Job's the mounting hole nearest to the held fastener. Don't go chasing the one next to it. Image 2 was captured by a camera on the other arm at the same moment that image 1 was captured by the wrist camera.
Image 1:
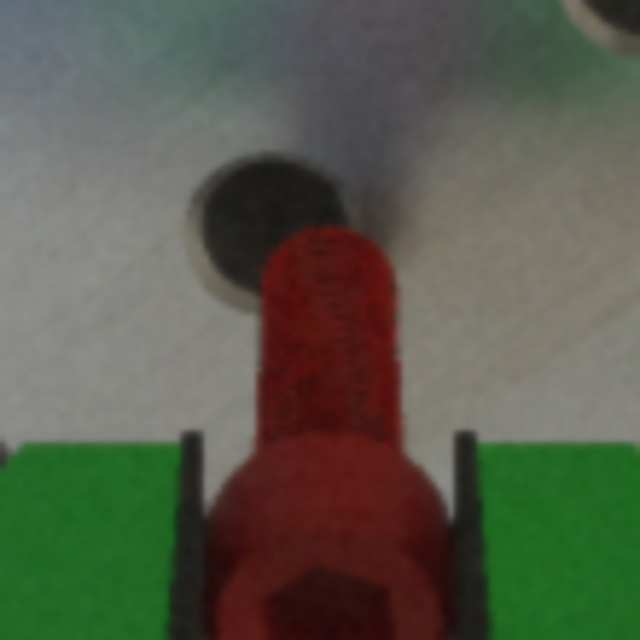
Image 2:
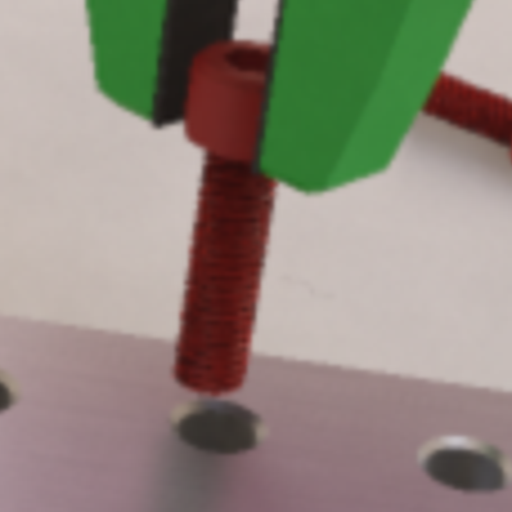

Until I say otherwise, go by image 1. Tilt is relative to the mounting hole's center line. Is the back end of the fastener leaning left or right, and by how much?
Right, 3.0°
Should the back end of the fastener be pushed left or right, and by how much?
Left, 3.0°
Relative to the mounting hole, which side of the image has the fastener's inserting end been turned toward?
Left
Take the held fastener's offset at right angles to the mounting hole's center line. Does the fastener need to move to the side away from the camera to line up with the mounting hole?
No
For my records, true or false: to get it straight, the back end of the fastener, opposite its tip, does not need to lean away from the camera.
True
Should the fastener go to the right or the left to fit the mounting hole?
It should go to the left.
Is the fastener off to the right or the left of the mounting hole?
It's off to the right.
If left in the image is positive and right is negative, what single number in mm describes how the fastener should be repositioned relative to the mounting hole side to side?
+3 mm
